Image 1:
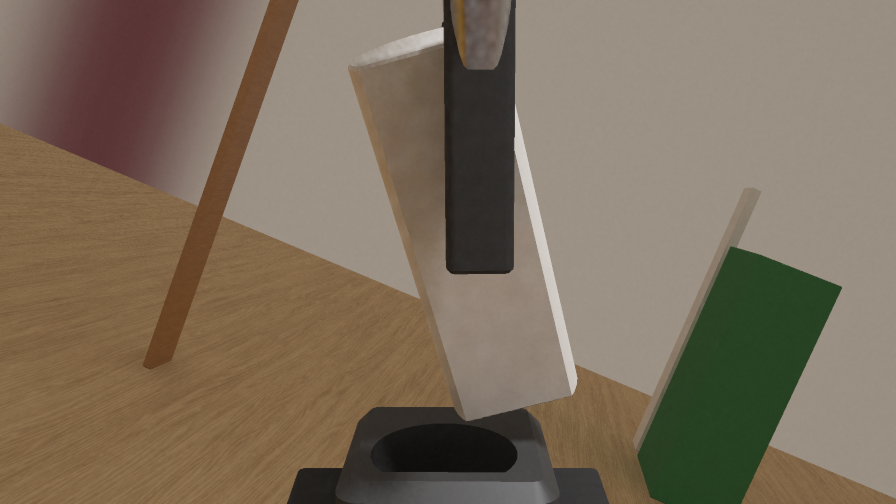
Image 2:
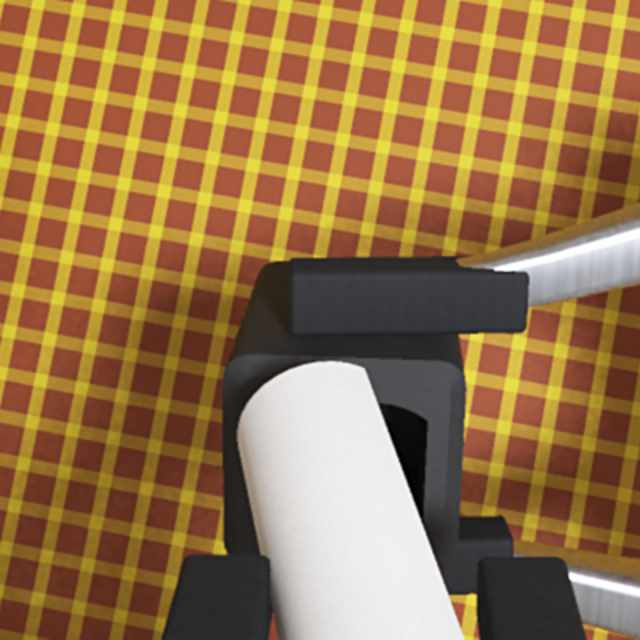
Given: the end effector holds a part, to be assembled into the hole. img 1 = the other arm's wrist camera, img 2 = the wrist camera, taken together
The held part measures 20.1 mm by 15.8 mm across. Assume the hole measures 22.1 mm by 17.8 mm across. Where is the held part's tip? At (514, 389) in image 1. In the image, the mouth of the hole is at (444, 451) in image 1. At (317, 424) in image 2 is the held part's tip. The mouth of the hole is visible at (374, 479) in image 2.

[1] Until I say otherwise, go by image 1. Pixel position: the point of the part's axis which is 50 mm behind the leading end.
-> (432, 84)
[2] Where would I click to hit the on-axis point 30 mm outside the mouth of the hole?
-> (444, 256)
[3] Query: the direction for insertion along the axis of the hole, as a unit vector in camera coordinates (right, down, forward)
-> [0.00, 0.99, 0.16]
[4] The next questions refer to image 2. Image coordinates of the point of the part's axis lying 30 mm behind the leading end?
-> (371, 610)
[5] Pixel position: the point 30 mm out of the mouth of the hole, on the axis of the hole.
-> (370, 609)
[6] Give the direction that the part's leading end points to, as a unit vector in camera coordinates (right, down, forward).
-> [-0.22, -0.51, 0.83]
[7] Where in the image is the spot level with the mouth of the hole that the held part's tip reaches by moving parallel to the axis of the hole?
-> (320, 400)
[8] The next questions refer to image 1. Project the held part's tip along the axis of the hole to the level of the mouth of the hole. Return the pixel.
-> (514, 432)
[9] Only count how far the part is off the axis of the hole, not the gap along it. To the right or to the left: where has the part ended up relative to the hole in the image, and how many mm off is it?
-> To the right, 10.8 mm
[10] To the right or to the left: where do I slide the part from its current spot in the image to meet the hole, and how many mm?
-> To the left, 10.8 mm
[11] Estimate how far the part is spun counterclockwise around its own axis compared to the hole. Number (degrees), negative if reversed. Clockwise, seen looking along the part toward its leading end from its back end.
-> +2
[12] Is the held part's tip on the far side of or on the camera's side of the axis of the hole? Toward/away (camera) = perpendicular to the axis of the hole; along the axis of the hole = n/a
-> Far side
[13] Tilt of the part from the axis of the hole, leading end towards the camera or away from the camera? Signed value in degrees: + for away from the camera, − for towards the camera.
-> +16
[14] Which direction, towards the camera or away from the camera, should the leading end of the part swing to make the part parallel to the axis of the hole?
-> Towards
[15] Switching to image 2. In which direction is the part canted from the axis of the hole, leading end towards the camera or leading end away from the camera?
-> Towards
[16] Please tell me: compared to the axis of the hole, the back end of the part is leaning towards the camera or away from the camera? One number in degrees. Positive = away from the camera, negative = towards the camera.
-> +14
